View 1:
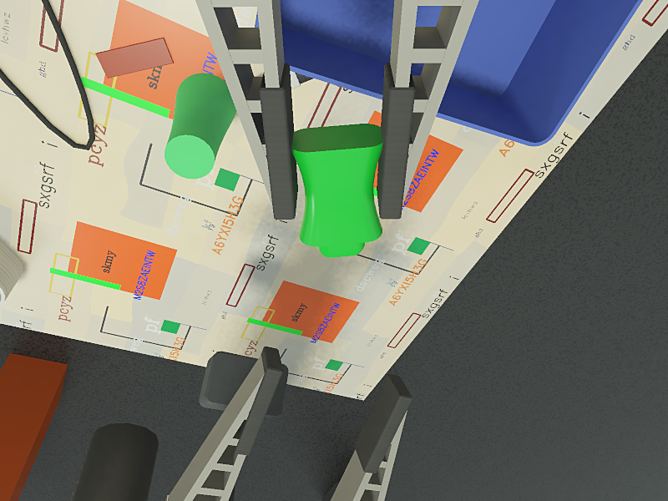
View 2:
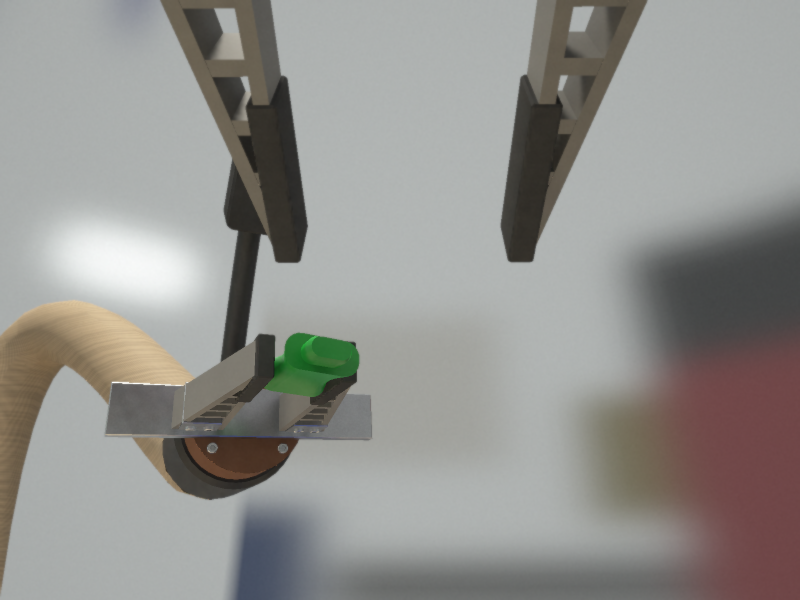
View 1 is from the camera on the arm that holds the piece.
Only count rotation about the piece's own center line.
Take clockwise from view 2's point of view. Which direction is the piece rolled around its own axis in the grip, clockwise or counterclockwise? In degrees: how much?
Clockwise, 5°
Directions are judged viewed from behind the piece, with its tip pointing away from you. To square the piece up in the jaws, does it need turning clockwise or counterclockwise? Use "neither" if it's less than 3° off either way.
Clockwise
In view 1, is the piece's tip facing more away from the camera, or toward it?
Away
